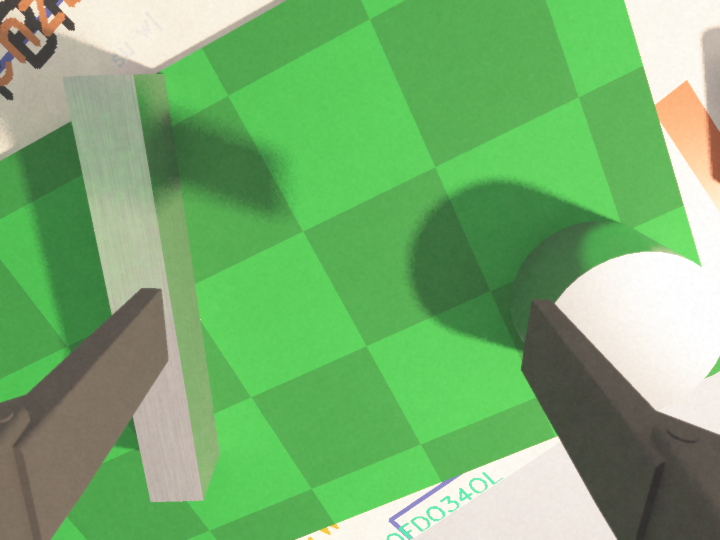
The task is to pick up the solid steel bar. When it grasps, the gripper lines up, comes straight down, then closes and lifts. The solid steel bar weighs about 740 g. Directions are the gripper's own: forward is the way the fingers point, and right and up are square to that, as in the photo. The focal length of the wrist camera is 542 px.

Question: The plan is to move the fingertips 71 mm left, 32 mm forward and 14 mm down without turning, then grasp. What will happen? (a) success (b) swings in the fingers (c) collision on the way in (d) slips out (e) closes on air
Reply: e

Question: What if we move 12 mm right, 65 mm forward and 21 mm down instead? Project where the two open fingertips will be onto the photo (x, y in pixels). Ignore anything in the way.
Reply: (253, 302) and (498, 309)
